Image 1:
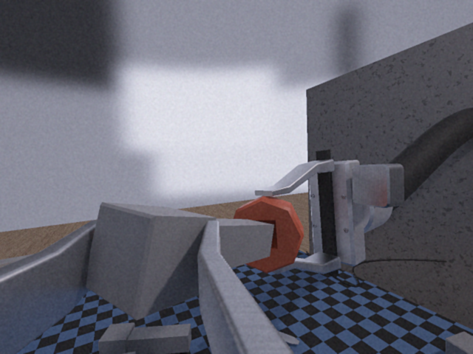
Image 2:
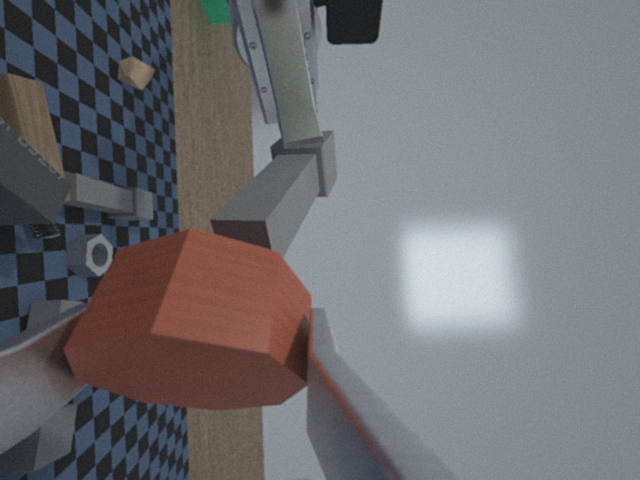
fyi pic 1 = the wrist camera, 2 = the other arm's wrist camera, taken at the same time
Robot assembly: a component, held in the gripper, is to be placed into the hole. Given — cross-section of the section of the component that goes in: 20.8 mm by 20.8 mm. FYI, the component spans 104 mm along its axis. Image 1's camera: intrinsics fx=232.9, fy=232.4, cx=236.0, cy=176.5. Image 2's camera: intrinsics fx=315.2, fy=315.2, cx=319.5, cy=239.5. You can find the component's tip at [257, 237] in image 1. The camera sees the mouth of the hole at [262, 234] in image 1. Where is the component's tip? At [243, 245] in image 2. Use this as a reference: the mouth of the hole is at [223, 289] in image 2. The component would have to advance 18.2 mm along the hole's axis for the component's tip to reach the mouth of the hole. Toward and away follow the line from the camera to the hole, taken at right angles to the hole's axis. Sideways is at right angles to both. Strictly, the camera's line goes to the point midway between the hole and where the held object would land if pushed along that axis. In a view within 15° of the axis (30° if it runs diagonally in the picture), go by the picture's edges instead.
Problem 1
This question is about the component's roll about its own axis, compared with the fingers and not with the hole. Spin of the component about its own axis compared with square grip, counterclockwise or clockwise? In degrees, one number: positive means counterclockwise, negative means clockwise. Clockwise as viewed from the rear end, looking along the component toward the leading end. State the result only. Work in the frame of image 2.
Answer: -10
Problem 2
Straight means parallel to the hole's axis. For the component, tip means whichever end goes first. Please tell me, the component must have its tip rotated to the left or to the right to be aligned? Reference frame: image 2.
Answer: To the right.
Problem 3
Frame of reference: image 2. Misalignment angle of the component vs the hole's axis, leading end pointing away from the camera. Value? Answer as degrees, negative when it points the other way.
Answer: -11
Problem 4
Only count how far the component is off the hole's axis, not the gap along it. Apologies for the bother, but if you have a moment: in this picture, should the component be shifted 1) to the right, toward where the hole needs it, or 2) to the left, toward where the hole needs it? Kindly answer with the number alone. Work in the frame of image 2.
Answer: 2
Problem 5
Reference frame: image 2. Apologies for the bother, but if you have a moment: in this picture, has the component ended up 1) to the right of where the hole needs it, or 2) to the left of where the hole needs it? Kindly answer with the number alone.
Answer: 1
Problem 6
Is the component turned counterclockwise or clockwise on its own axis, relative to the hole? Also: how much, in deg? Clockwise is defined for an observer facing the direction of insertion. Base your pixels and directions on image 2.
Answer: 10° clockwise
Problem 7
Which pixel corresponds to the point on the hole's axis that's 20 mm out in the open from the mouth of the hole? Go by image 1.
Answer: [257, 242]
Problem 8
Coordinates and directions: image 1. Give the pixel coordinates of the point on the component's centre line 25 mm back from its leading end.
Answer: [239, 239]
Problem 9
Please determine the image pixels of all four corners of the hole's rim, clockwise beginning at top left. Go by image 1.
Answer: [247, 220], [275, 219], [277, 248], [249, 248]
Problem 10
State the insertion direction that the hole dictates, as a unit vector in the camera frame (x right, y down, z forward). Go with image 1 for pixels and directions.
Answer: [0.26, -0.04, 0.97]
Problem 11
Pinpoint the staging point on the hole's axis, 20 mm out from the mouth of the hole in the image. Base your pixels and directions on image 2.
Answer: [235, 241]
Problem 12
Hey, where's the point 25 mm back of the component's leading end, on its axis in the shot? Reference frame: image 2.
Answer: [268, 213]
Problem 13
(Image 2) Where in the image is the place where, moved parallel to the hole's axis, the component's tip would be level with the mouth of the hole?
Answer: [234, 289]
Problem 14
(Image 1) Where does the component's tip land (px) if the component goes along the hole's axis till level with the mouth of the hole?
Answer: [261, 230]
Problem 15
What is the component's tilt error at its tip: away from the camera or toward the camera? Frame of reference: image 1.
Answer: The tip is off by 3° away from the camera.
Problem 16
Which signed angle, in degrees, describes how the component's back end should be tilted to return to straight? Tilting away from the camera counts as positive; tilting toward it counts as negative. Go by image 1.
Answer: +3°
